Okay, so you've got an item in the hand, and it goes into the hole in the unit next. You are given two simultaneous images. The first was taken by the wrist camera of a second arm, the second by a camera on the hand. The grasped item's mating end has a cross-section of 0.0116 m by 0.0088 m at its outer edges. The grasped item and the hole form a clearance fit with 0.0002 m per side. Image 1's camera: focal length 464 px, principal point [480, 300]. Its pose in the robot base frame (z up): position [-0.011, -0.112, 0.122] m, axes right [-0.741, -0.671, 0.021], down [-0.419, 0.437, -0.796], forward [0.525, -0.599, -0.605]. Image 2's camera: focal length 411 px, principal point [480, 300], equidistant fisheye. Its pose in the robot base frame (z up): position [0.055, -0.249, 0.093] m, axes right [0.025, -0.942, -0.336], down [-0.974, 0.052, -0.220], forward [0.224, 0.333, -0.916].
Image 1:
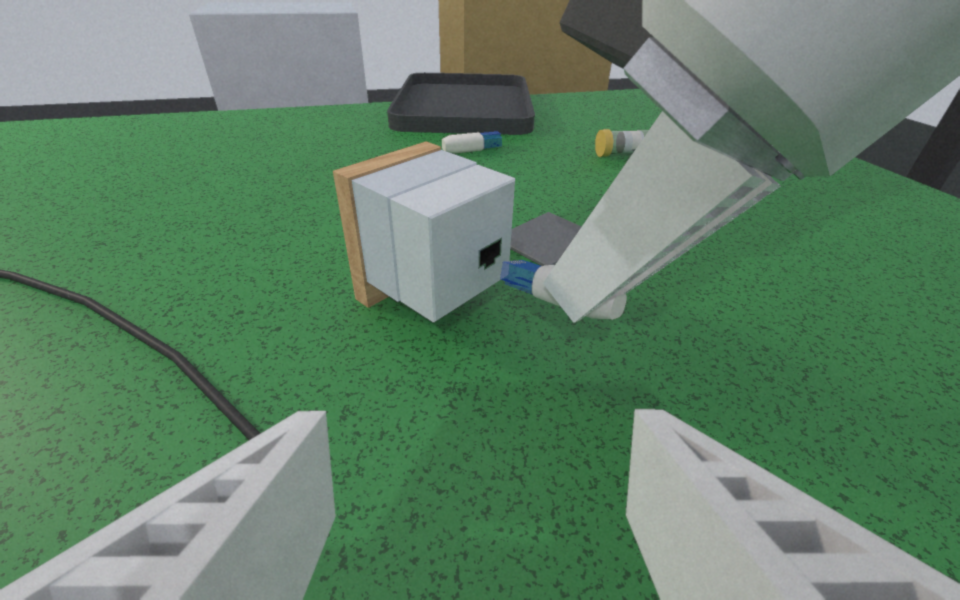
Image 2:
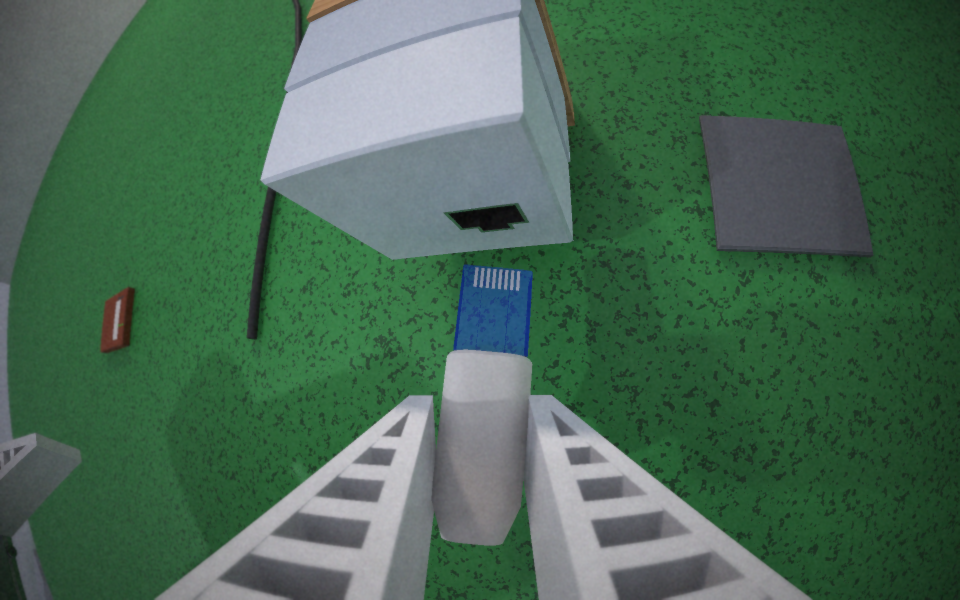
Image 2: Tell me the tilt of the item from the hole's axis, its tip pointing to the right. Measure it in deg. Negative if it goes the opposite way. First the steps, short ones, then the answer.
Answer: Tip at [497, 274]
30 mm back along its center line: [480, 451]
If it were straight, that would be at [493, 450]
The difference has a component of 12.7 px to the left
At about 6.25 px/mm, that's 12.7 / 6.25 = 2.0 mm
Its tail end leans asin(2.0 / 30) = 4° that way, so its tip points to the right
Answer: 4
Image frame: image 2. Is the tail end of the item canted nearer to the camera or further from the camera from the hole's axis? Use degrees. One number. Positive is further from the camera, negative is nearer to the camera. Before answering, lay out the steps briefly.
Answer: If it were straight, the item would be seen about 73° from end-on
It's seen about 66° from end-on
Its tail end leans 73 - 66 = 7° nearer to the camera, so its tip points further from the camera
Answer: -7
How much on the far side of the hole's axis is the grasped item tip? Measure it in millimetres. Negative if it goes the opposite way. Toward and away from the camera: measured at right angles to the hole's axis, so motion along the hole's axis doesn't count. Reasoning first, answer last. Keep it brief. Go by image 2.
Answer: Image 2: tip at [497, 274], hole at [487, 217]
Image 1: tip at [510, 269], hole at [490, 252]
Let g be the gap along the axis, d the offset away from image 2's camera, and s the offset to the right in image 2
s ≈ 1.9 mm
In image 2 it looks 9.9 mm out along the axis: 0.91 g + 0.42 d - 0.01 s = 9.9
In image 1 it looks 2.1 mm across the axis (down is positive): 0.94 d - 0.35 s = 2.1
Solving: g = 9.5 mm, d = 2.9 mm
Answer: 2.9
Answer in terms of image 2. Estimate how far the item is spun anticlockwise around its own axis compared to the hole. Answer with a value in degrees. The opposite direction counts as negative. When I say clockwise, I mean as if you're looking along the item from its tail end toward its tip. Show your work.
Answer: Across its tip, its midline runs from [464, 271] to [530, 277]
Matched to the hole, that would run from [466, 276] to [529, 273]
So it's rolled about 20° clockwise
Answer: -20
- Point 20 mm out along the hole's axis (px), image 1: [532, 273]
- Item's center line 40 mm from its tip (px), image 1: [606, 302]
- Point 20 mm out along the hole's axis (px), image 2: [484, 331]
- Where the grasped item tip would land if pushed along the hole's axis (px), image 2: [497, 224]
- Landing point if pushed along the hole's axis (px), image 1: [491, 259]
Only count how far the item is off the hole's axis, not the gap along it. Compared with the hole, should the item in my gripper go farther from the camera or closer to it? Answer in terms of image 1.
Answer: It should go closer to the camera.
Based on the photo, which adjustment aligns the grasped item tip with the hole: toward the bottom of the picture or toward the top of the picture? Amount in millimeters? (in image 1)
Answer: Up, 2.1 mm
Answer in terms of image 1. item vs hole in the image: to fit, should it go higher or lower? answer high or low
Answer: high
